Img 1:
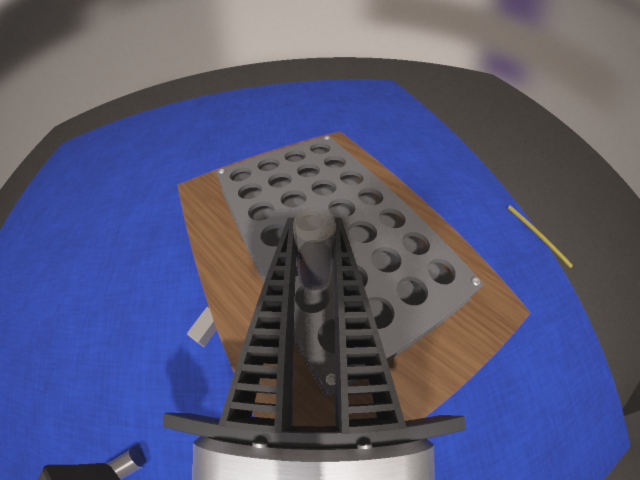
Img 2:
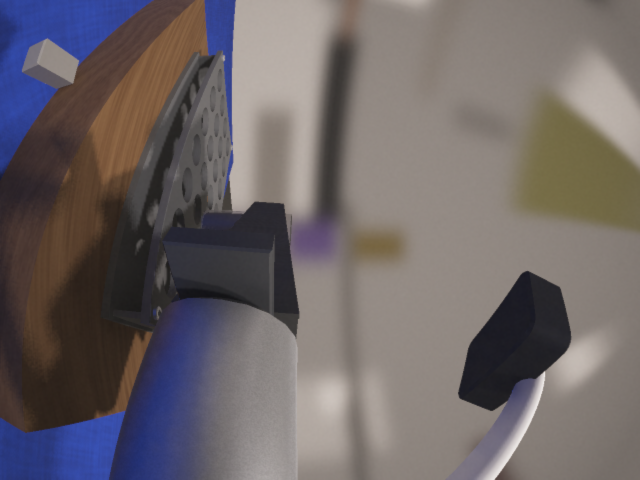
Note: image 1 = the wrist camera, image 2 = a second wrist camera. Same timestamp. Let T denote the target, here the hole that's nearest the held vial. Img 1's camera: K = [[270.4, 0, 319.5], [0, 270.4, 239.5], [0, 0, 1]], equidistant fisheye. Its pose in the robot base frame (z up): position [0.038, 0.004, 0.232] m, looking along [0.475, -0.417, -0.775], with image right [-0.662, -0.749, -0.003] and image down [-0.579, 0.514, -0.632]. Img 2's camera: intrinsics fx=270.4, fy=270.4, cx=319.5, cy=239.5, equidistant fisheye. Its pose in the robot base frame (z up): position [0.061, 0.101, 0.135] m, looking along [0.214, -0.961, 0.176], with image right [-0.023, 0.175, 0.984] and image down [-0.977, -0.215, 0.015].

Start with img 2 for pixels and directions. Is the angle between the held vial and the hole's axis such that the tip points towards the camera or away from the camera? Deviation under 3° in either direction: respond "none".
none

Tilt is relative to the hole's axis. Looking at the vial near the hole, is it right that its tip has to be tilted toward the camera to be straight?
Yes

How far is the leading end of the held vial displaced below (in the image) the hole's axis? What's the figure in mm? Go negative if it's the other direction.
-1

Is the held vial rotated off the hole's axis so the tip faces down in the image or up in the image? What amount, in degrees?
Up, 2°

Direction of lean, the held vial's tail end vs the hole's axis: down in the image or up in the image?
Down

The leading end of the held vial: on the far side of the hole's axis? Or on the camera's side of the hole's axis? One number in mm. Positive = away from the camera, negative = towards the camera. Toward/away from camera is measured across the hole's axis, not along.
5

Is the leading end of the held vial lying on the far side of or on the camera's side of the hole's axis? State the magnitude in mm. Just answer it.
Far side, 5 mm
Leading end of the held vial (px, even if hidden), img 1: (314, 279)
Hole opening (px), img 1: (312, 297)
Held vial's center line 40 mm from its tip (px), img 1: (314, 238)
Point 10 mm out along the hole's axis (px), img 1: (311, 289)
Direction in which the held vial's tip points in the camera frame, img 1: [-0.01, 0.60, 0.80]
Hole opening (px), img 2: (178, 227)
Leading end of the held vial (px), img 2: (204, 226)
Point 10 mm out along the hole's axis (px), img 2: (195, 227)
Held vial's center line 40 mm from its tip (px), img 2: (273, 229)
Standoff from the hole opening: 14 mm
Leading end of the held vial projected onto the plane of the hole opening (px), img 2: (181, 225)
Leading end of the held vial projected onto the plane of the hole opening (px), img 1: (315, 290)
